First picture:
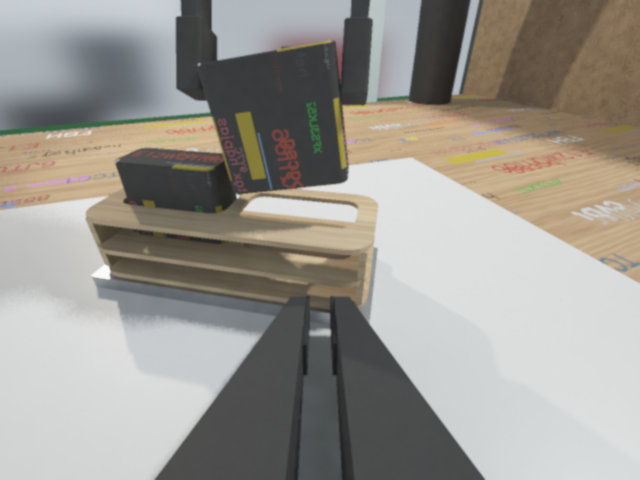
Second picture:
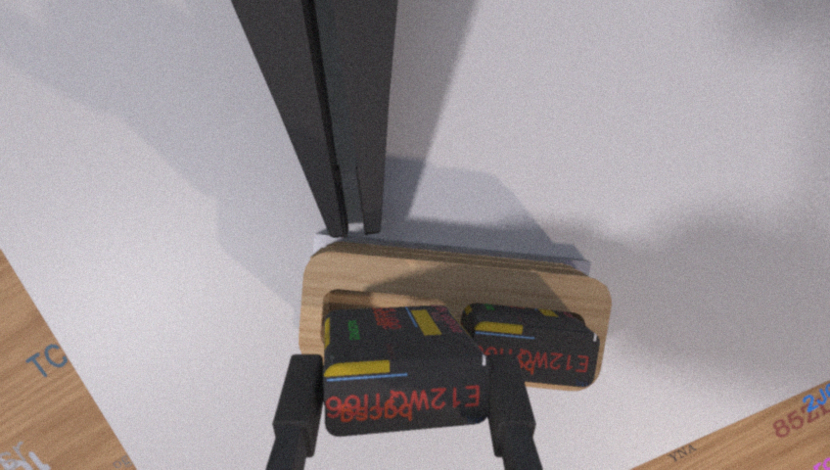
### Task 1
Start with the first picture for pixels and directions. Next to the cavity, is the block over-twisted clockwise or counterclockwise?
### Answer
counterclockwise
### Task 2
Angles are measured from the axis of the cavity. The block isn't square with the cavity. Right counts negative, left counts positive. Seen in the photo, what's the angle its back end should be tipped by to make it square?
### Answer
-9°
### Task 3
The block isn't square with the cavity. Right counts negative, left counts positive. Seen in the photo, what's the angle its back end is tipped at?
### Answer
9°
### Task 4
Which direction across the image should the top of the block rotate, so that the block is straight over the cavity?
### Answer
Right
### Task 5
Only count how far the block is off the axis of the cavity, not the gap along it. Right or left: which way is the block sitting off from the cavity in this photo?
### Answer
left
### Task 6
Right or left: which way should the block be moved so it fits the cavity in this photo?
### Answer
right
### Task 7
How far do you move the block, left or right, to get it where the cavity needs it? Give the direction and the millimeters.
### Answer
2.4 mm right
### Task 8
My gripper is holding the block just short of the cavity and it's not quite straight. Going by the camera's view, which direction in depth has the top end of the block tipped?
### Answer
Away from the camera
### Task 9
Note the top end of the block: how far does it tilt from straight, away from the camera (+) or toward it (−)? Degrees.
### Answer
4°
